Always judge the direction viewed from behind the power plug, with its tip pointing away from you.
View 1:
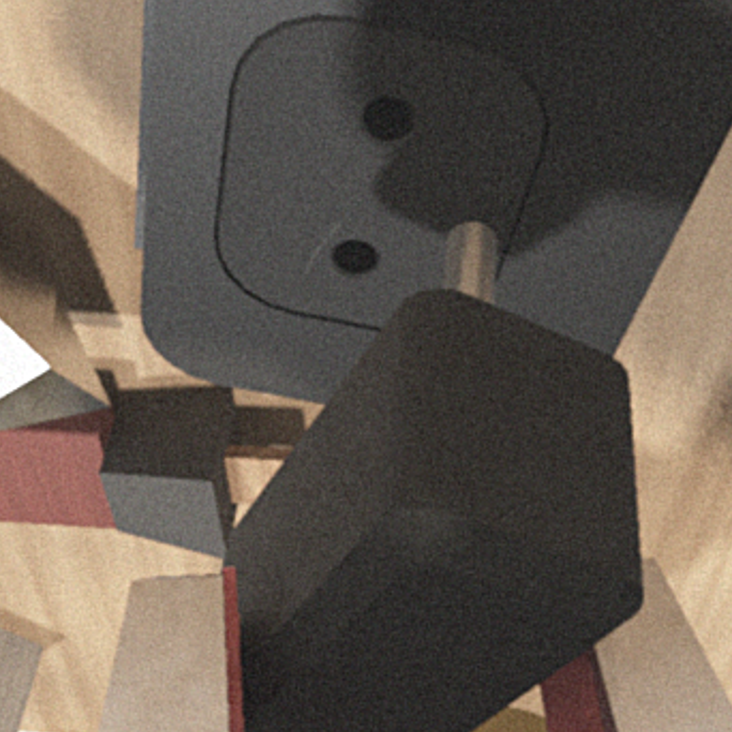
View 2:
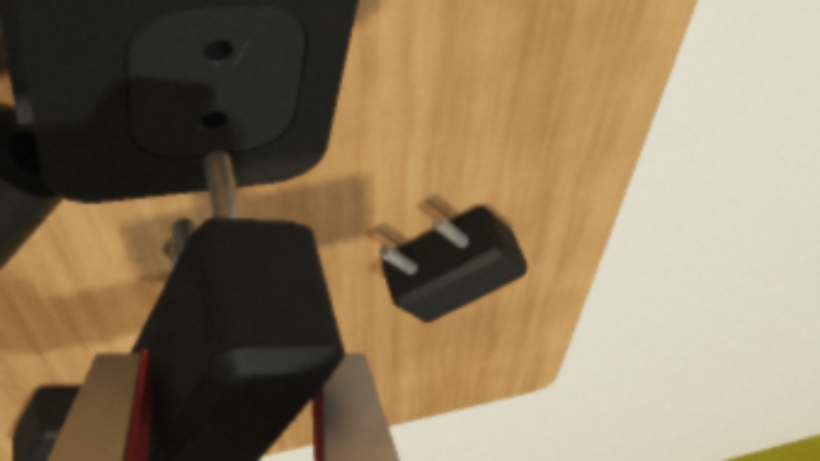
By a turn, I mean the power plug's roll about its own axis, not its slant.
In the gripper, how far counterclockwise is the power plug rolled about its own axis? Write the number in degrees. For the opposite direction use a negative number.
-21
